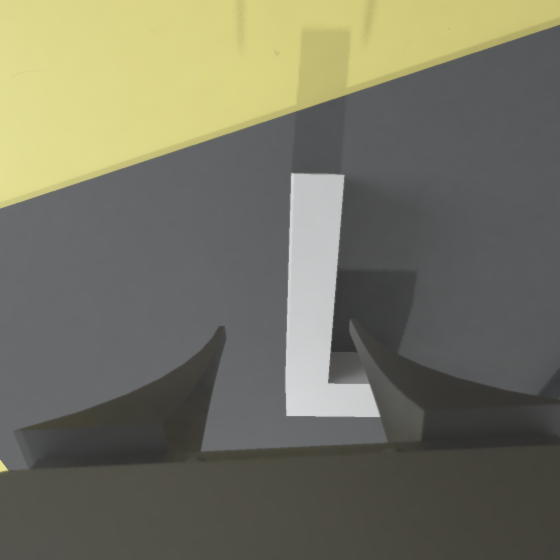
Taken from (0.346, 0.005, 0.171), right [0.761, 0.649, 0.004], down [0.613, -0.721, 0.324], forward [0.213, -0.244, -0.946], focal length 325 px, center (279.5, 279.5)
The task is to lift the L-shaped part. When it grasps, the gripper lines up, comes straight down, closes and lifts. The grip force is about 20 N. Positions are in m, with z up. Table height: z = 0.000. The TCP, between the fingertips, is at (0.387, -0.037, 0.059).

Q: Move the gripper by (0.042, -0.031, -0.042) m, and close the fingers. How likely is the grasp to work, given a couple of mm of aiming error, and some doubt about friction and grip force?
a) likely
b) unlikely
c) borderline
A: b

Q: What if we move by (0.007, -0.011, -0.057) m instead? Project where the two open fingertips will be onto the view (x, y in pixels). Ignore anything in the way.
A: (239, 303) and (324, 299)

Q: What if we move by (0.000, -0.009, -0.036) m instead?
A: (225, 309) and (322, 304)

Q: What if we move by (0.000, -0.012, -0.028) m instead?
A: (219, 320) and (320, 315)

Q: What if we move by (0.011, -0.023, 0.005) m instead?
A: (211, 393) and (331, 387)

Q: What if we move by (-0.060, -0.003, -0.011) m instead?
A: (100, 233) and (224, 226)
